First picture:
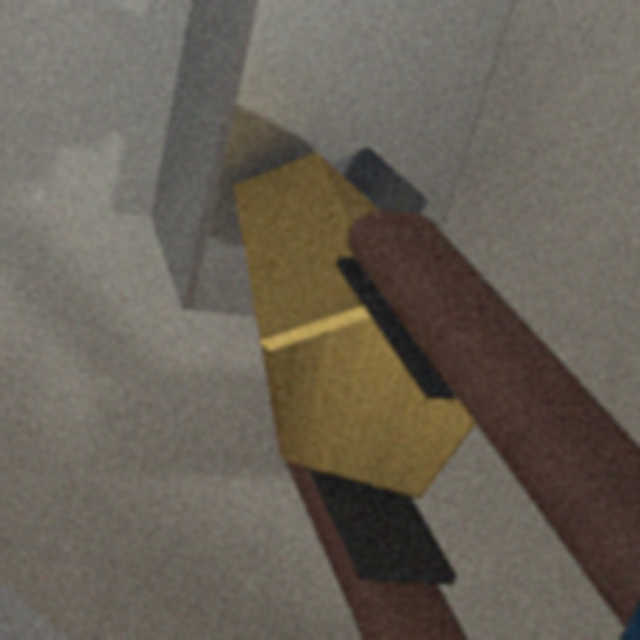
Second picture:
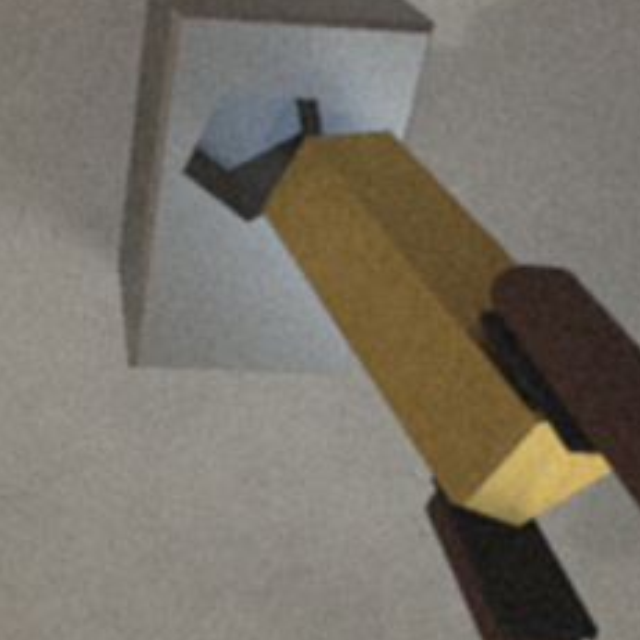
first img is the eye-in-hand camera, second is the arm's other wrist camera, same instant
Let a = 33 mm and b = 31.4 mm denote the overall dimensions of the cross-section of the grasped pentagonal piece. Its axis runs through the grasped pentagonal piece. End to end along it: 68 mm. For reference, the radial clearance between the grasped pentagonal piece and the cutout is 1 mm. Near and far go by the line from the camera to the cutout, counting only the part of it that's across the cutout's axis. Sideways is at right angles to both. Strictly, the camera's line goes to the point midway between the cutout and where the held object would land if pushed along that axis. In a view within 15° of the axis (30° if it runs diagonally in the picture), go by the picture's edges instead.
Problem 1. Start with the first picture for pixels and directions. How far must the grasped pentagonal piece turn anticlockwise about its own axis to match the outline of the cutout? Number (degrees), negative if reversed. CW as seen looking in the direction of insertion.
0
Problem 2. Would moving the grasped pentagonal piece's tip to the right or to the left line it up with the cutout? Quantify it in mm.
right, 9.8 mm
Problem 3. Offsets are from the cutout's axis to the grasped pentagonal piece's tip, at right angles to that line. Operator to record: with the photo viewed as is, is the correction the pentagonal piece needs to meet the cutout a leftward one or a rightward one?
Rightward
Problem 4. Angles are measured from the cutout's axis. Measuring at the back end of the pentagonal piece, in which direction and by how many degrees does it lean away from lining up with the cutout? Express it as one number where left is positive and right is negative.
+5°
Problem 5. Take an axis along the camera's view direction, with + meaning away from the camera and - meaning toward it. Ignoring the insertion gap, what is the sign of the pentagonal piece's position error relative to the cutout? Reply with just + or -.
-
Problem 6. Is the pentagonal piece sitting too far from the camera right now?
No
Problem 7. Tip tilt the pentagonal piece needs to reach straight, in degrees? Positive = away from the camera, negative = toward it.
-15°
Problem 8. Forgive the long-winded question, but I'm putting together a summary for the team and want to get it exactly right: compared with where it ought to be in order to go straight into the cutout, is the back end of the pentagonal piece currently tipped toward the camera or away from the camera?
Toward
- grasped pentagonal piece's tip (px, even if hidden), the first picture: [303, 219]
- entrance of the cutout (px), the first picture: [350, 213]
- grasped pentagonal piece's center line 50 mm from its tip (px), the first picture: [344, 338]
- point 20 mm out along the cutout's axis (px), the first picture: [389, 266]
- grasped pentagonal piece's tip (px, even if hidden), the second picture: [329, 180]
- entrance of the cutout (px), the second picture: [259, 155]
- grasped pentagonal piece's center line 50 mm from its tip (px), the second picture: [476, 366]
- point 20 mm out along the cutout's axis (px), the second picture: [282, 203]
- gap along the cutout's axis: 7.2 mm
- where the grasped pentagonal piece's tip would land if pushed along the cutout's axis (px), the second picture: [319, 164]
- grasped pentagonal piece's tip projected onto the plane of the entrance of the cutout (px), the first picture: [291, 202]
